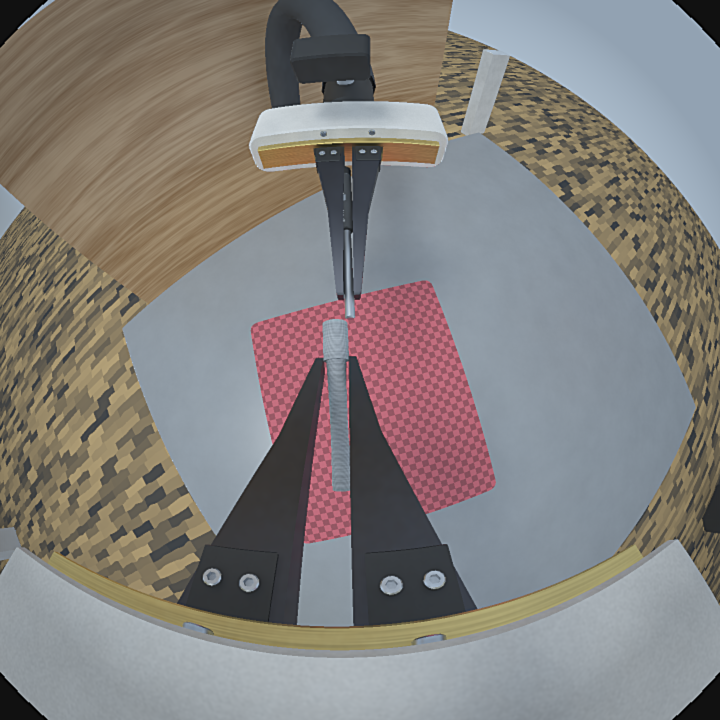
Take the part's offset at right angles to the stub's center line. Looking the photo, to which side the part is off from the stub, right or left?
Left

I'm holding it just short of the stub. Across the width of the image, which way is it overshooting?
To the left.

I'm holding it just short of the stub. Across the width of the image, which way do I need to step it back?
To the right.
